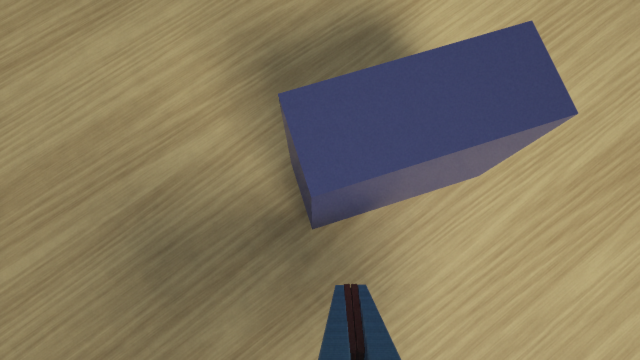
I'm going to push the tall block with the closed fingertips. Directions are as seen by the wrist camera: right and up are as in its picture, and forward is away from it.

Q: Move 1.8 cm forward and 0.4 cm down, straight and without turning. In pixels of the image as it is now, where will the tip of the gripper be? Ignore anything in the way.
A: (344, 293)

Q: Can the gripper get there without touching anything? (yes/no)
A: yes

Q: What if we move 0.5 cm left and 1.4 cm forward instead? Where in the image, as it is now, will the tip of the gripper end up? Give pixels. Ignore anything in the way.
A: (330, 283)

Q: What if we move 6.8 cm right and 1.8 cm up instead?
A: (593, 233)
